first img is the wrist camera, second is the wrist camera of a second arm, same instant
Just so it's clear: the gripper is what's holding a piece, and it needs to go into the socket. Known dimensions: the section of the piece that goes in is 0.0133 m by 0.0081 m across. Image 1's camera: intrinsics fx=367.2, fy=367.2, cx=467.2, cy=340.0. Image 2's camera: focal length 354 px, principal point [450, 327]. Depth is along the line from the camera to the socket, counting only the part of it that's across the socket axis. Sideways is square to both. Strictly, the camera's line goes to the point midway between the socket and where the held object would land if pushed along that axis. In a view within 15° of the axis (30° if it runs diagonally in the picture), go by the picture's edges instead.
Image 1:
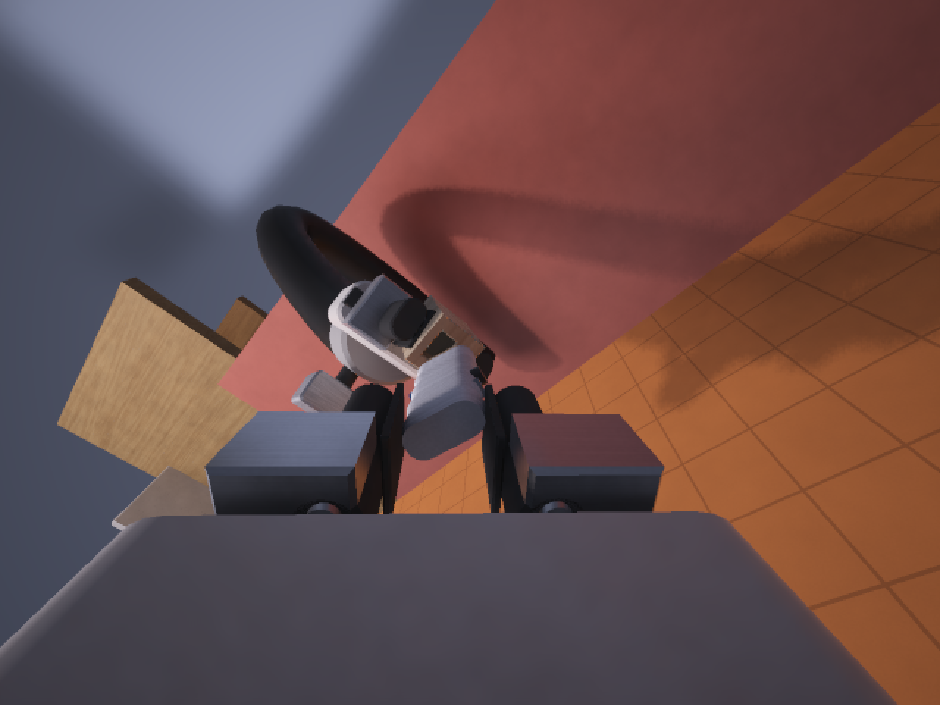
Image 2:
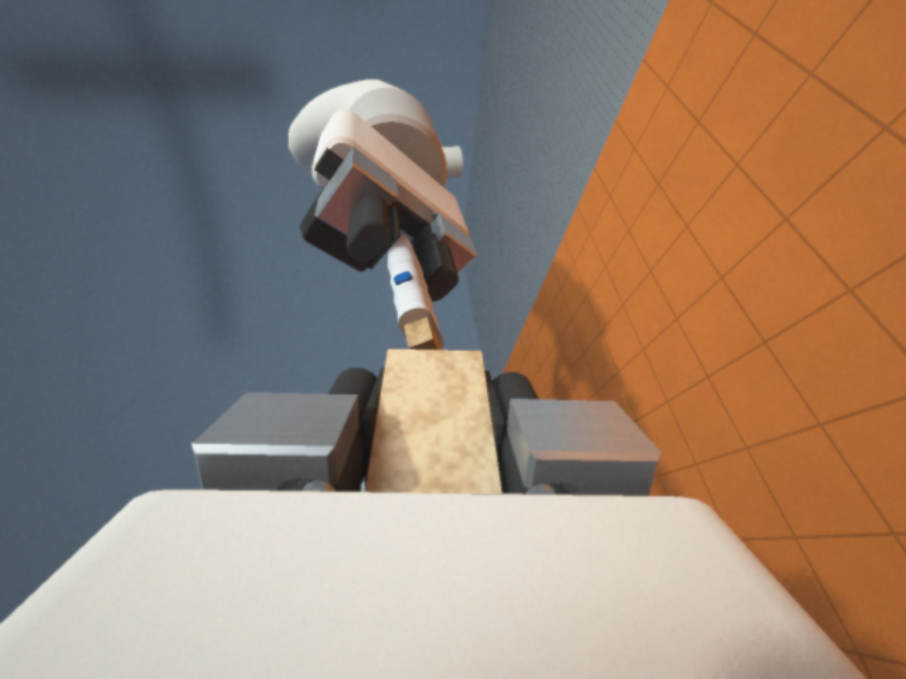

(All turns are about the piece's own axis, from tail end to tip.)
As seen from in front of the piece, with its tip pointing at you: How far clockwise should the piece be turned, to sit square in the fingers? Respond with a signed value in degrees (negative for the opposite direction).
-31
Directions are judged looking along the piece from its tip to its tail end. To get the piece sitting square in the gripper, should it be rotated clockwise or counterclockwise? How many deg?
Counterclockwise, 31 deg
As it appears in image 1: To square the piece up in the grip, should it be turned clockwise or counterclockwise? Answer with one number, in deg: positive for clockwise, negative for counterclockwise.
+31
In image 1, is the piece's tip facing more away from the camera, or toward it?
Away
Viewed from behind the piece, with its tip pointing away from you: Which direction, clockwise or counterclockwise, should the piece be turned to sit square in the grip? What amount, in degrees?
Clockwise, 31 deg
